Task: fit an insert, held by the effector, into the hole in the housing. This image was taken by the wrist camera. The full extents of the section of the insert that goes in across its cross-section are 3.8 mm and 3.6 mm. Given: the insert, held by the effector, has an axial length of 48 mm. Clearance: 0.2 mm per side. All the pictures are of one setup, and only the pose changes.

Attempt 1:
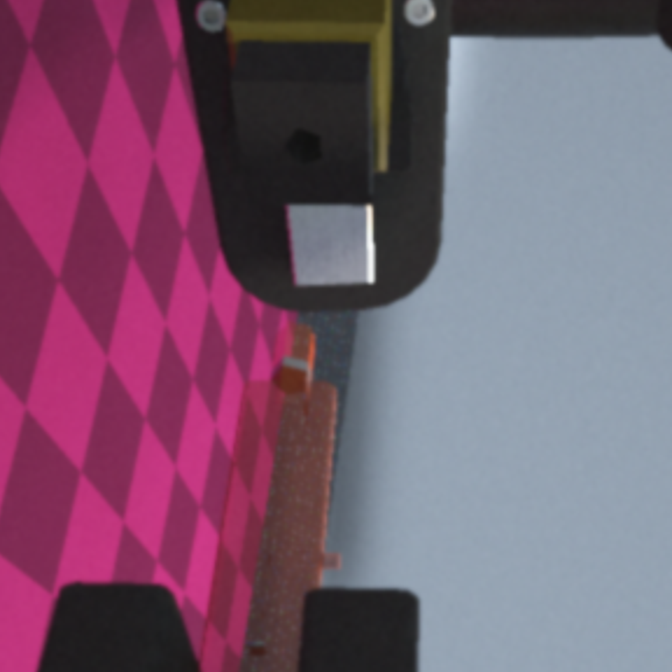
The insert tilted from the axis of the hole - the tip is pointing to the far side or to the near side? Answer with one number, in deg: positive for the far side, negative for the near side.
-0.5

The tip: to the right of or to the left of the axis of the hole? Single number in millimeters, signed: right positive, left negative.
+1.8

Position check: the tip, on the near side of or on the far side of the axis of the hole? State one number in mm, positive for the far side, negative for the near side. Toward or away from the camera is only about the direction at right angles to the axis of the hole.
+3.4

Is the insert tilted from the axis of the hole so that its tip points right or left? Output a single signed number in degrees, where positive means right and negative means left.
-0.2

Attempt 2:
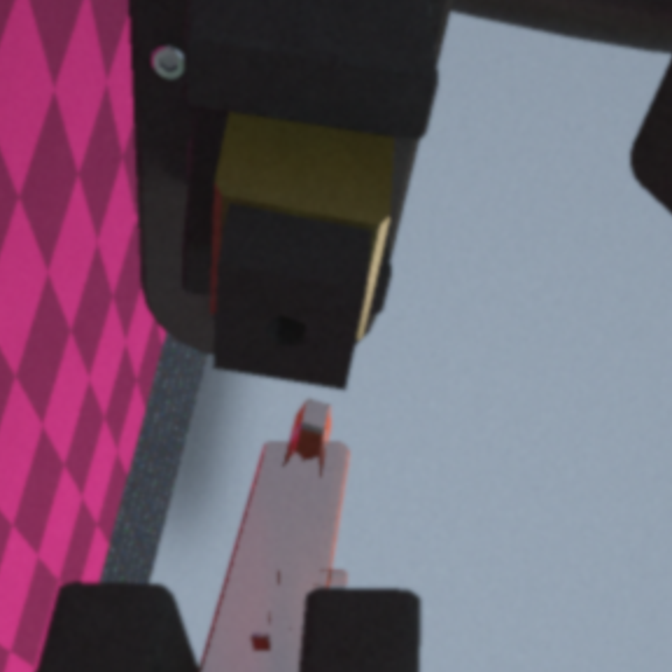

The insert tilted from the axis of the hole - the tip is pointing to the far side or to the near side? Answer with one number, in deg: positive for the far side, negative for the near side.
+18.0

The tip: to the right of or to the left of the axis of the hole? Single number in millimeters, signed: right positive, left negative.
+3.8

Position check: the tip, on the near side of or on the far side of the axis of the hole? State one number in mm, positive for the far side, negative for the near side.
+6.9

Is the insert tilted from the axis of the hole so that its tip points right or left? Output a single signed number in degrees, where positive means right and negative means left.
+3.9

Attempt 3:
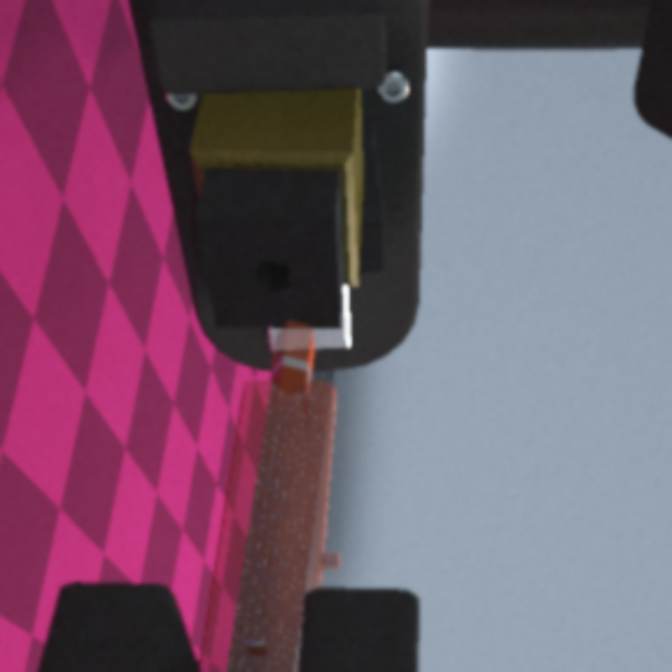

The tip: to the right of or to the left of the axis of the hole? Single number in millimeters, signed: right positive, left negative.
+3.1

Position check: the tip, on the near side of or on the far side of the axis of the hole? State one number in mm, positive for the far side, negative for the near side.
-3.7

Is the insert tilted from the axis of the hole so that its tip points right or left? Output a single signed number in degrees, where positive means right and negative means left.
+0.7

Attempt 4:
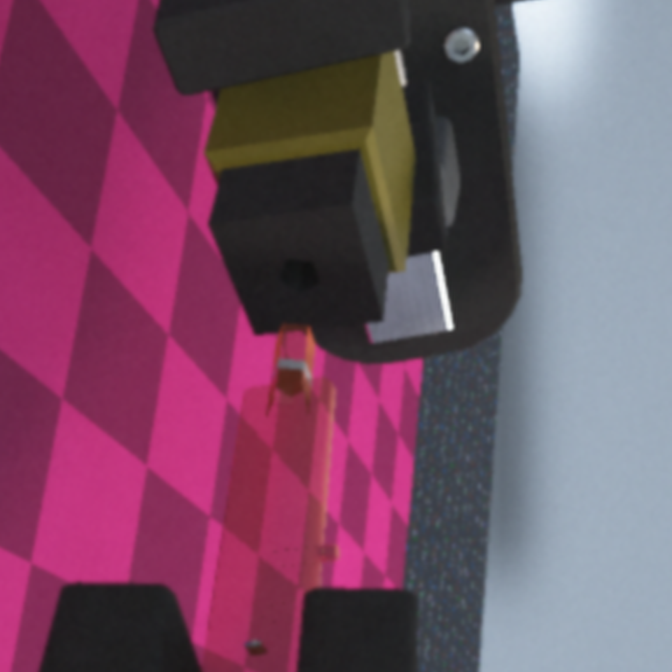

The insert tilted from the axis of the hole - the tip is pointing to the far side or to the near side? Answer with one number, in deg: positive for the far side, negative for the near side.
+2.6

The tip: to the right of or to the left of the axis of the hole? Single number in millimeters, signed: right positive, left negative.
+0.6

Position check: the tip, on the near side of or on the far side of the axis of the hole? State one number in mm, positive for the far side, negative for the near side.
+1.6

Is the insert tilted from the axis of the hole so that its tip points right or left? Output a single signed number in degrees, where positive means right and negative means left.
-1.9

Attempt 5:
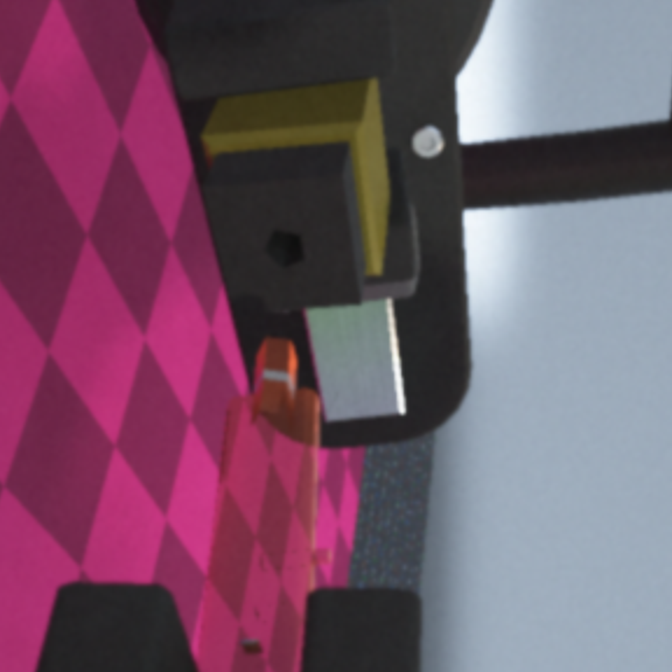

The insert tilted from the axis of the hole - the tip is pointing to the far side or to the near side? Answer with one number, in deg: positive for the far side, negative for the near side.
-5.1

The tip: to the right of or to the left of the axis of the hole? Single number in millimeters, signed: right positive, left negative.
+1.7

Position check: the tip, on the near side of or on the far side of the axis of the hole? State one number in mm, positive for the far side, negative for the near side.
+4.2

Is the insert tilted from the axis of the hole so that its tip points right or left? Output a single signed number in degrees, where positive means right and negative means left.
-5.7

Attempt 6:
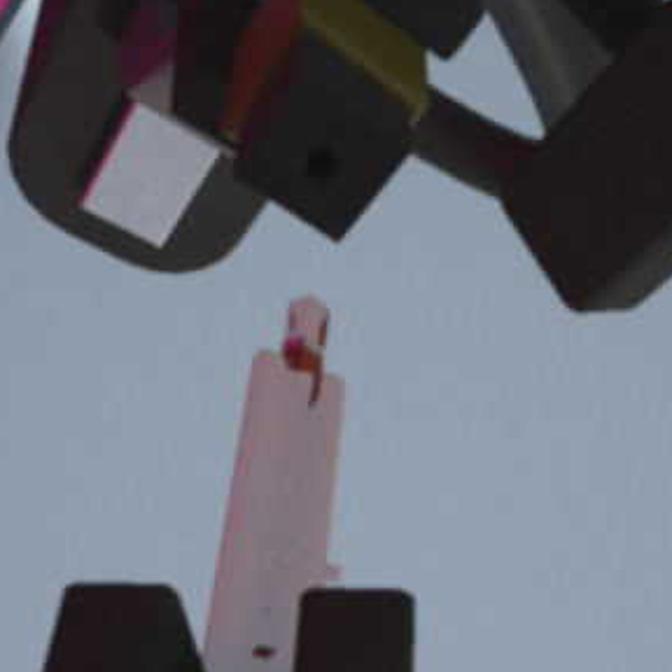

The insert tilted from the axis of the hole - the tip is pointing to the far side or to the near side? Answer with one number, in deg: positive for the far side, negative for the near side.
-6.9

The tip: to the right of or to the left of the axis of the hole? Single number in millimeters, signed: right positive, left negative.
-0.1

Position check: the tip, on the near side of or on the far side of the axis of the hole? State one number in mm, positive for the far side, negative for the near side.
0.0

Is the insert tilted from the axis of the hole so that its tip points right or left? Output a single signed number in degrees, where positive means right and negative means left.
+2.8

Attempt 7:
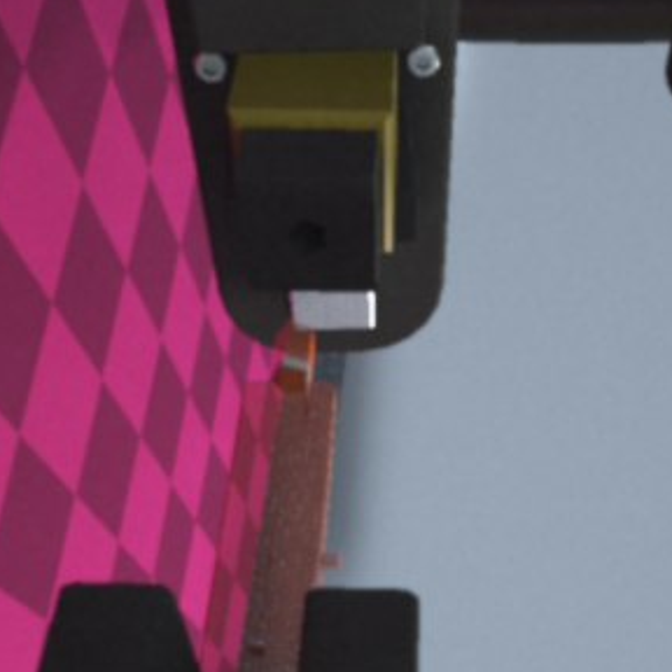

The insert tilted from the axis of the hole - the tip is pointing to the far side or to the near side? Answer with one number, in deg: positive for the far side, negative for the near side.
0.0

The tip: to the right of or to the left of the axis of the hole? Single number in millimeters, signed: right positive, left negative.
0.0

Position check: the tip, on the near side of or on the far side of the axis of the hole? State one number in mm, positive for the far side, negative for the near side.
0.0

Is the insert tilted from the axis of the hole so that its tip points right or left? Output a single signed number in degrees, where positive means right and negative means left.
0.0

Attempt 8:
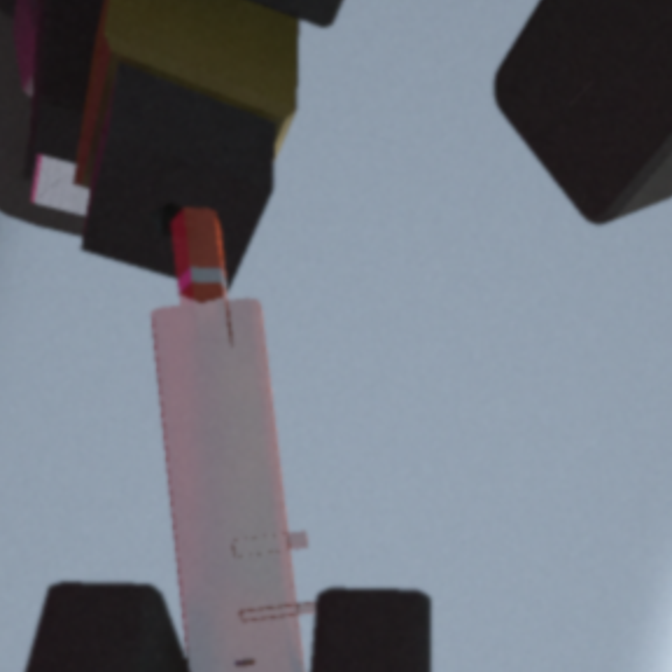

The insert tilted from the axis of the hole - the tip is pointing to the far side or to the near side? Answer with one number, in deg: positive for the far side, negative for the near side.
-15.7

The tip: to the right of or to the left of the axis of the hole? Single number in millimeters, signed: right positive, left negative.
+1.8

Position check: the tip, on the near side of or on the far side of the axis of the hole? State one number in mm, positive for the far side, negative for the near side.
-8.4

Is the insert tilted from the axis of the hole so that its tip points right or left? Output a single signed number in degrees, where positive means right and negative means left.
-10.4
